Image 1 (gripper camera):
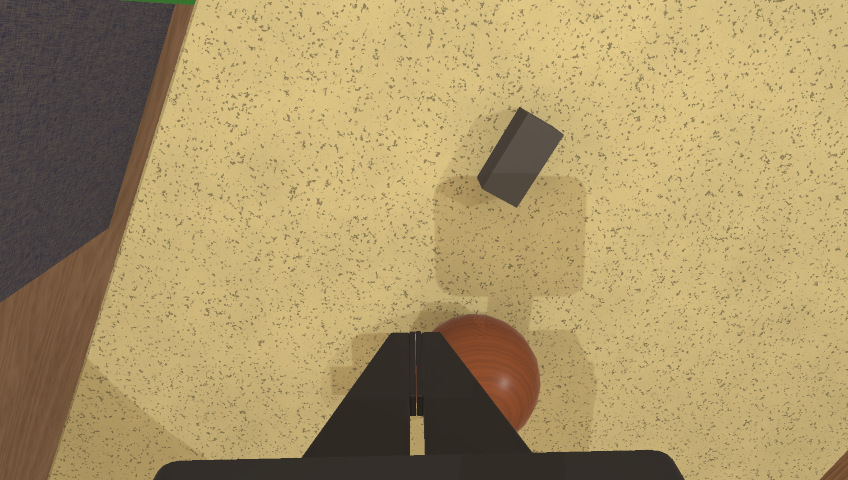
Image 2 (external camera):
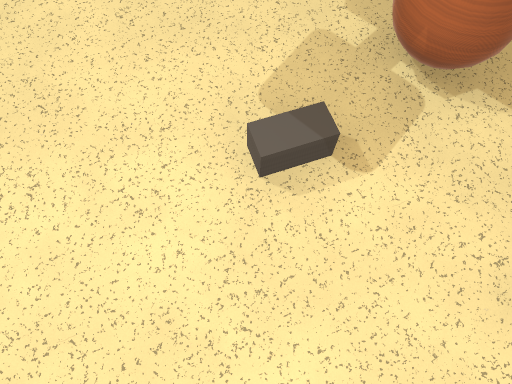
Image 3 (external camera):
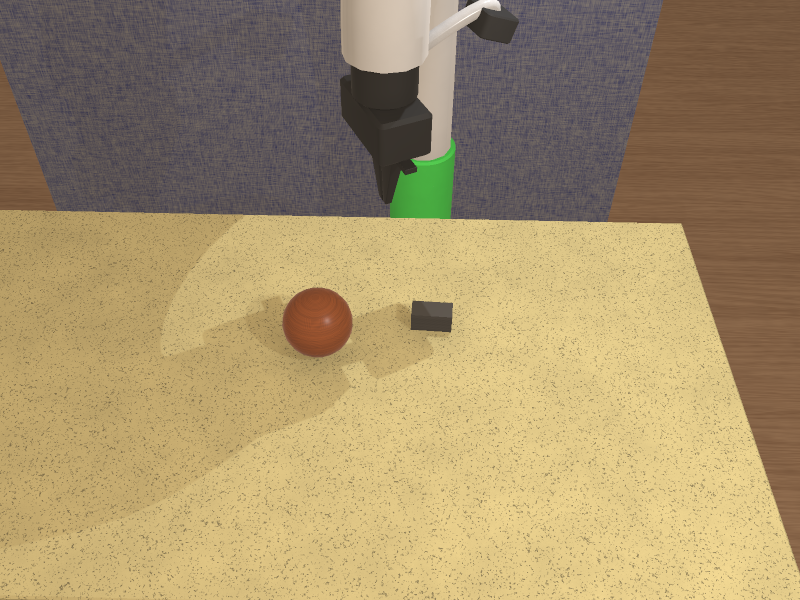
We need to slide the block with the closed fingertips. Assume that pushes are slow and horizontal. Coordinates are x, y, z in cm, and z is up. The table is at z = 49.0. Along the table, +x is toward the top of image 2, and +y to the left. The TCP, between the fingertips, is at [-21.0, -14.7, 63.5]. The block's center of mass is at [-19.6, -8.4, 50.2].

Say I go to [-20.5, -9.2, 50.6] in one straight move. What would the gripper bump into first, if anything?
The block
